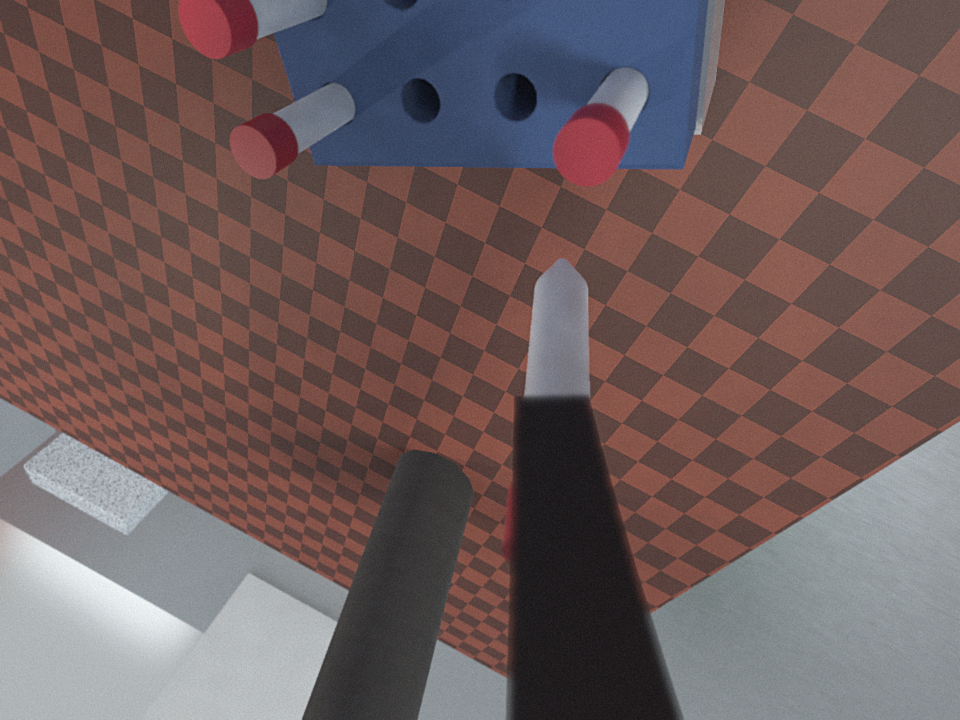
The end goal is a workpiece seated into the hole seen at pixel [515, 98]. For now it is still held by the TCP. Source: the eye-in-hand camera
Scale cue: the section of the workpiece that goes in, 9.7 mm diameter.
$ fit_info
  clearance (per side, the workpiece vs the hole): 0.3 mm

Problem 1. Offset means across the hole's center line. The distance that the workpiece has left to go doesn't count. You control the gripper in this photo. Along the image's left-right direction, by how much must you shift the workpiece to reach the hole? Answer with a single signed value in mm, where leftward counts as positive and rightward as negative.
+22 mm
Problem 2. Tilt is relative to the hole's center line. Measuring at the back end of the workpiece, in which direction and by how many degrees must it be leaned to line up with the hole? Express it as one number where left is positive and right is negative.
+14°
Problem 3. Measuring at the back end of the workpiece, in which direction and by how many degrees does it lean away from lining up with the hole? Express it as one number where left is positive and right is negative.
-14°
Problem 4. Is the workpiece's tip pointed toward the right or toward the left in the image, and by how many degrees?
Toward the left, 14°
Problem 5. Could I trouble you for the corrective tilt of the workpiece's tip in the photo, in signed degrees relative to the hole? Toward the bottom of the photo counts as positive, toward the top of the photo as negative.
+3°
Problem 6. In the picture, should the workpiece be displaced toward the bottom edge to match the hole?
No
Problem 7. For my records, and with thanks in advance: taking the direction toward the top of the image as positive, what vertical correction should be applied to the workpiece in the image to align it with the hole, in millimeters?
+18 mm
